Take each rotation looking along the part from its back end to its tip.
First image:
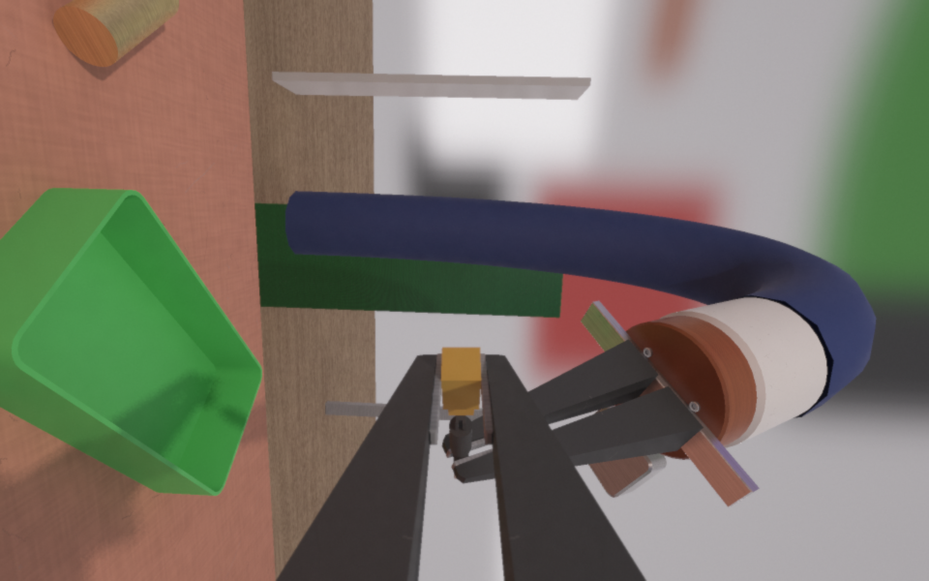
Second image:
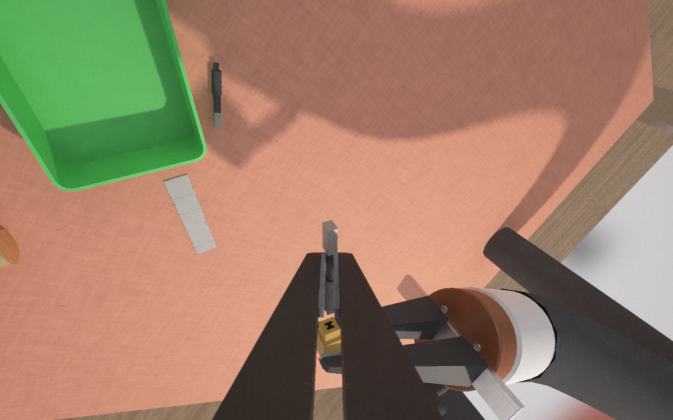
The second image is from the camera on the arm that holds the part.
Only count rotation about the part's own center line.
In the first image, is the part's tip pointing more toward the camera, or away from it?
toward
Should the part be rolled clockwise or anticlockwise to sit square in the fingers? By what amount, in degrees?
clockwise, 25.2°
